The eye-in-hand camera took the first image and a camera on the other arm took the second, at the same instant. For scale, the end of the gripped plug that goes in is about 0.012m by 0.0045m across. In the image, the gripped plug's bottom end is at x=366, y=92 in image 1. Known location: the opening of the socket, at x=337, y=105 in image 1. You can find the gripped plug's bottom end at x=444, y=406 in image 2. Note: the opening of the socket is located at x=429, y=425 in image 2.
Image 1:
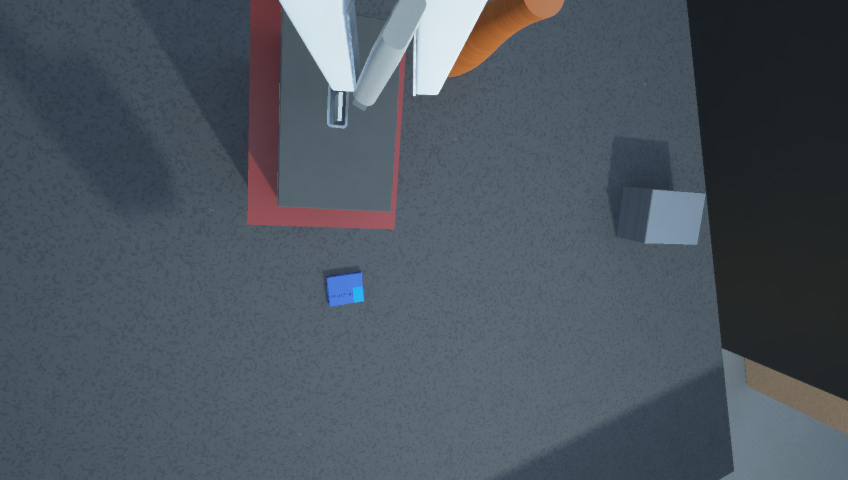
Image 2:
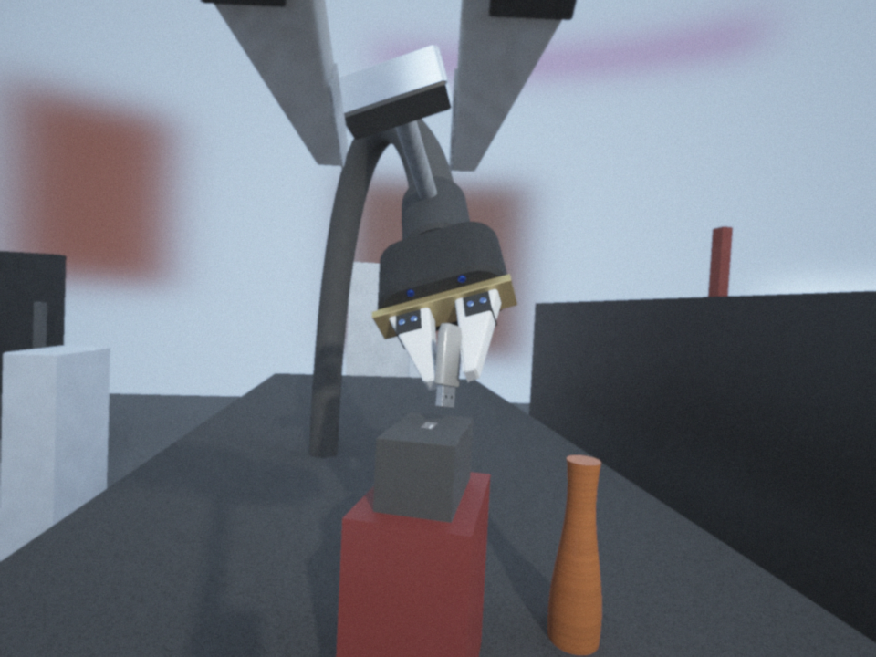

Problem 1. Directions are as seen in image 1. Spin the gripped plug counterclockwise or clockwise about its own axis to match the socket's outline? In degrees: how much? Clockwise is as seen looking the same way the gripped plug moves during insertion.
Counterclockwise, 26°

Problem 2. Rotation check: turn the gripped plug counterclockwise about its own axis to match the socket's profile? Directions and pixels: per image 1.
Yes

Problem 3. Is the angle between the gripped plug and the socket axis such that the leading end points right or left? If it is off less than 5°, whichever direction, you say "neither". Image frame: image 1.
neither

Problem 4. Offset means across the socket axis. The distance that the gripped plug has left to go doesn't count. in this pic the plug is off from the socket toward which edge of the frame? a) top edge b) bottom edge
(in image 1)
a

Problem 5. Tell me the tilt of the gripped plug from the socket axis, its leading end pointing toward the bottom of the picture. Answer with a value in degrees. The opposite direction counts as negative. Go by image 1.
12

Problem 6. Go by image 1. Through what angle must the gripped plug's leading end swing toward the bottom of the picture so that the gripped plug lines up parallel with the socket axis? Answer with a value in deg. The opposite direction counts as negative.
-12

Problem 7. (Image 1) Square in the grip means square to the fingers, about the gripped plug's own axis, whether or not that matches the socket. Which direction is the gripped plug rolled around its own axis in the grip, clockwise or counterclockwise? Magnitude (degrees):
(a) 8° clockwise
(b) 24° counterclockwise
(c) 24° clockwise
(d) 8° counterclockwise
c

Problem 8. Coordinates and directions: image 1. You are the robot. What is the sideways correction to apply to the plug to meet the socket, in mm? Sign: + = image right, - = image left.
-7.9 mm

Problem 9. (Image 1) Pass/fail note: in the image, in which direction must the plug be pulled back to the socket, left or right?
Left
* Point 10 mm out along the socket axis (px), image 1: x=341, y=102
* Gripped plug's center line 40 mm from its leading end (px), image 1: x=397, y=33
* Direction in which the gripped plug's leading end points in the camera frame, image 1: [-0.31, 0.03, 0.95]
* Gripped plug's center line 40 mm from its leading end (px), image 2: x=450, y=337
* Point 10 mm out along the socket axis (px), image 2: x=430, y=407
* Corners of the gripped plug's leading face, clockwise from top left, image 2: x=435, y=406, x=441, y=406, x=454, y=407, x=447, y=407
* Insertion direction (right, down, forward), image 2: [-0.05, 1.00, 0.03]
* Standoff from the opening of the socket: 10.4 mm
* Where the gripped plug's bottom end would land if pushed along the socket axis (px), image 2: x=443, y=425
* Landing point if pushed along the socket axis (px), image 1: x=360, y=96

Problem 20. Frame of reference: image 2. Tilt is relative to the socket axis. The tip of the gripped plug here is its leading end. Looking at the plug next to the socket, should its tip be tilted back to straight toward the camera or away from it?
Its tip should be tilted back away from the camera.

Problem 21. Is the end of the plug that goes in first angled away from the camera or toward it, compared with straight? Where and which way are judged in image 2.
toward
